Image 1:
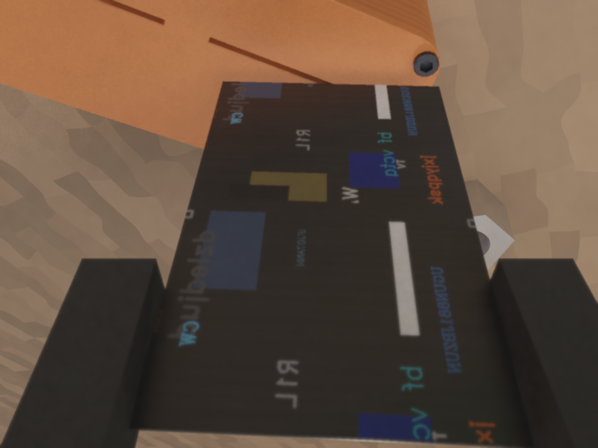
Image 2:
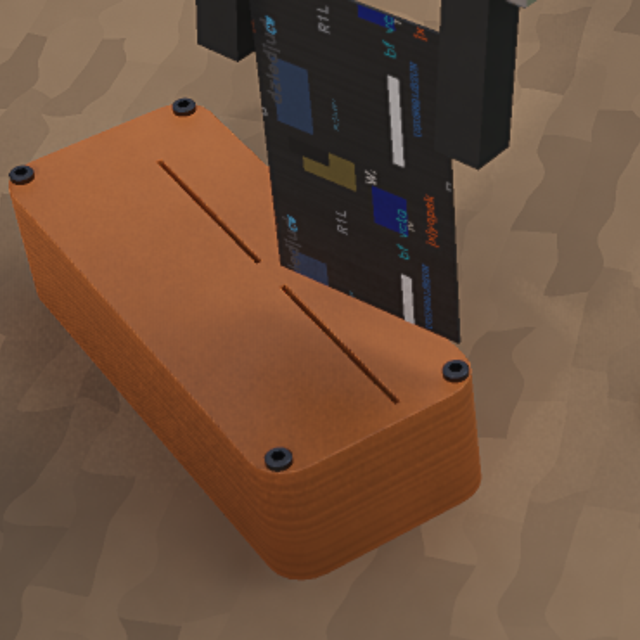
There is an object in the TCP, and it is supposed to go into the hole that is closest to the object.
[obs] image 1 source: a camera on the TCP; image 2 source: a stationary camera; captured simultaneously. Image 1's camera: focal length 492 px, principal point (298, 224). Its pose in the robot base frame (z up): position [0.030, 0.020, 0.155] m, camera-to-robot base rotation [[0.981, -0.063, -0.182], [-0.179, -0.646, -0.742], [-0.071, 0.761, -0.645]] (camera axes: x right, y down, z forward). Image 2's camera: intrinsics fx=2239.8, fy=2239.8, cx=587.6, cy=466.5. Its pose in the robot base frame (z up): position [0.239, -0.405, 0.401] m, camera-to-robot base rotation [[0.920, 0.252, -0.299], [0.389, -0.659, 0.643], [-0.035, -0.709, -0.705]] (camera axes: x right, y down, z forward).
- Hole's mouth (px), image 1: (305, 76)
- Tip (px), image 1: (330, 84)
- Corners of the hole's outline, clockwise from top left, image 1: (212, 38), (392, 106), (390, 110), (211, 43)
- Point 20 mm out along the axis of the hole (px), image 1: (300, 122)
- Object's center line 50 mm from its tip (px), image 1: (329, 235)
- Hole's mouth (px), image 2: (338, 342)
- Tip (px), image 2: (368, 303)
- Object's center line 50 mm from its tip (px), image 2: (354, 133)
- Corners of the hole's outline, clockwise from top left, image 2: (281, 288), (286, 285), (398, 399), (393, 401)
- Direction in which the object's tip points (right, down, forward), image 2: [0.00, 0.72, 0.69]
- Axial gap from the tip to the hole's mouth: 0.0115 m
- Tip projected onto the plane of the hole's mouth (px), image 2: (373, 339)
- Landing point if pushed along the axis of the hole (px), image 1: (331, 59)

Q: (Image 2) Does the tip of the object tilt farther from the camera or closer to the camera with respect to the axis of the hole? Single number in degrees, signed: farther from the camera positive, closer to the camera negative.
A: 0

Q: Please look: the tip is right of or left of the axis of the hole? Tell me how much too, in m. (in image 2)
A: Right, 0.0087 m

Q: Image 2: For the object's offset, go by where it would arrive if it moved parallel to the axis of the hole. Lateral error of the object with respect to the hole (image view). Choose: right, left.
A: Right

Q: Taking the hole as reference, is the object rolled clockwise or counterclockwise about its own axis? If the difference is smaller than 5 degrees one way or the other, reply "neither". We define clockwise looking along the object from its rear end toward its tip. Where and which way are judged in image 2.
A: Counterclockwise

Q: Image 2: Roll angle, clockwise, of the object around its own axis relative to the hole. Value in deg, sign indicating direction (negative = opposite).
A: -21
